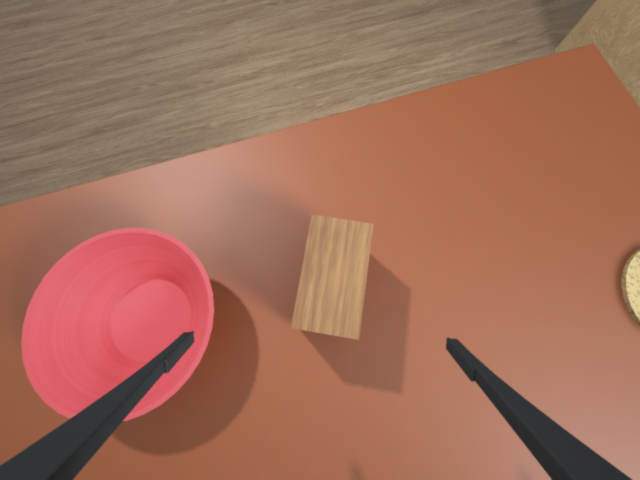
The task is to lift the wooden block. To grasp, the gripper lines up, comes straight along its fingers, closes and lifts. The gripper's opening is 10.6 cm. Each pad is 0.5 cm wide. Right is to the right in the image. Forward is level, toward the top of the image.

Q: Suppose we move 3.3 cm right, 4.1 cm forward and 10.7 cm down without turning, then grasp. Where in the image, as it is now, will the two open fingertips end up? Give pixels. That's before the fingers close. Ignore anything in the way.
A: (294, 277) and (427, 280)

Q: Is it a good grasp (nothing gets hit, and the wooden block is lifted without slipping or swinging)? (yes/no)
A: yes

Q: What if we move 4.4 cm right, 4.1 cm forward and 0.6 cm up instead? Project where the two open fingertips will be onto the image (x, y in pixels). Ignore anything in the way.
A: (299, 238) and (541, 243)

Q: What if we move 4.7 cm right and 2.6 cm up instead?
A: (302, 339) and (617, 347)

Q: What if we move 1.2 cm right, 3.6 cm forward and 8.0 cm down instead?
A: (262, 278) and (412, 282)

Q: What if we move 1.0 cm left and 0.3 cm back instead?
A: (168, 344) and (422, 350)
